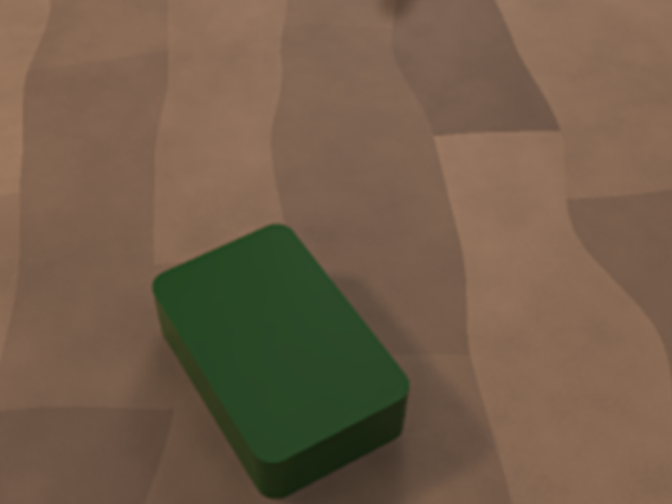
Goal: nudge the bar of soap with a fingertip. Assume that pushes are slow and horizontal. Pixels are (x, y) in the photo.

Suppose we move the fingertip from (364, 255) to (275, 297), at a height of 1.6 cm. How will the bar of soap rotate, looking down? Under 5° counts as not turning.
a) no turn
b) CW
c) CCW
c
